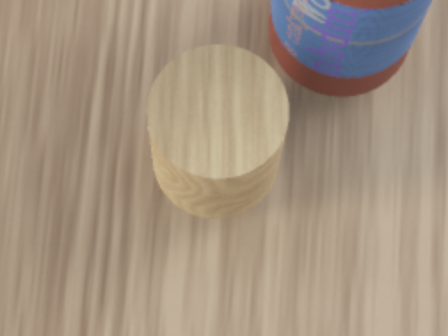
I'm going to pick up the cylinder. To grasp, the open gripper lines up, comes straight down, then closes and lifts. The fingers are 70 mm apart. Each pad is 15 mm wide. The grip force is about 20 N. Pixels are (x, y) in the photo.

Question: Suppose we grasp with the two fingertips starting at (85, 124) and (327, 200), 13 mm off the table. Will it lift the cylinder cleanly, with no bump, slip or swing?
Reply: Yes.
